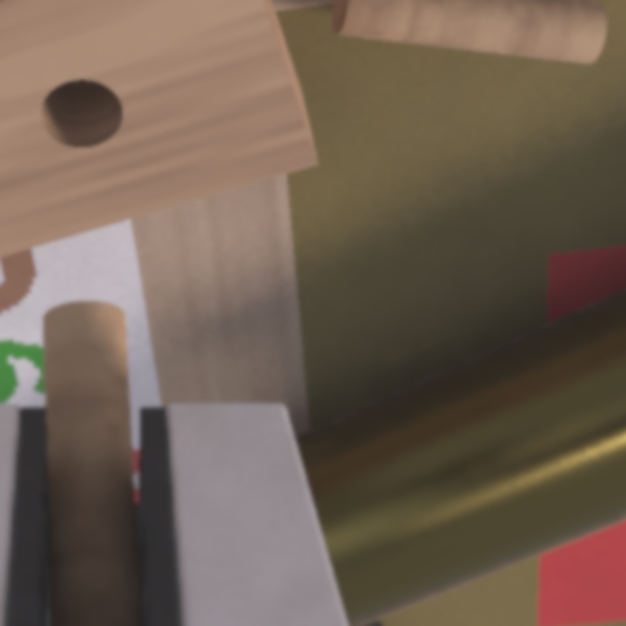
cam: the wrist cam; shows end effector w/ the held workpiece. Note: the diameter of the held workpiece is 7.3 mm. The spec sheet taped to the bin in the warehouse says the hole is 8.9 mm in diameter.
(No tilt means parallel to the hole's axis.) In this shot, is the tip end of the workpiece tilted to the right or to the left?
It's tilted to the left.
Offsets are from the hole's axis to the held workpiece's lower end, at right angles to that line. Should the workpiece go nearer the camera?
No
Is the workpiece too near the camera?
Yes
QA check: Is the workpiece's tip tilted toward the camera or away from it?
The tip is tilted 25° toward the camera.
